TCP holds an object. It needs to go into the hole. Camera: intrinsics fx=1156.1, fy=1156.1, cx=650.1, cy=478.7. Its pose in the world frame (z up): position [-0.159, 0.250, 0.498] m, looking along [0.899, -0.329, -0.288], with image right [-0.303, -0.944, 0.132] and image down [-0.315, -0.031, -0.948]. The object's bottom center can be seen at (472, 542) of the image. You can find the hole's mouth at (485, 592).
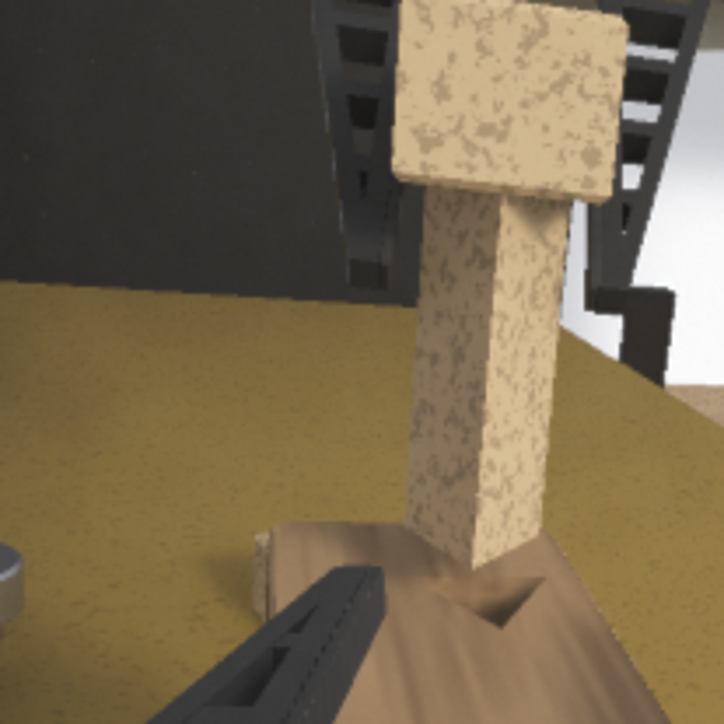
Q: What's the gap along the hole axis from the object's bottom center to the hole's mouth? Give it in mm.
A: 8 mm

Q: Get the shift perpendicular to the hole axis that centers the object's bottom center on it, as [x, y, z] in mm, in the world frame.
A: [0.8, -2.6, 0.0]

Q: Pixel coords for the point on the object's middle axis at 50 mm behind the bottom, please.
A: (503, 150)

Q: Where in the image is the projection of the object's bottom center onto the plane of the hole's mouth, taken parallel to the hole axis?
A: (467, 595)

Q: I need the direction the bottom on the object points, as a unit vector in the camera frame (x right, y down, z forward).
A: [-0.11, 0.96, 0.24]

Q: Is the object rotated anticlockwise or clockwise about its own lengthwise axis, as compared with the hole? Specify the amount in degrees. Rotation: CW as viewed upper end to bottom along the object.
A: Clockwise, 10°

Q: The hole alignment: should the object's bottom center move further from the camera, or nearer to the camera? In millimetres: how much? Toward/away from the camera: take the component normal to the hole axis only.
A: Further, 1 mm

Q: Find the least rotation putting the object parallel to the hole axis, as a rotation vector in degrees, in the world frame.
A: [0, -3, 0]

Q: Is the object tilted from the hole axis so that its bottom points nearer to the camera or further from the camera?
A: Nearer
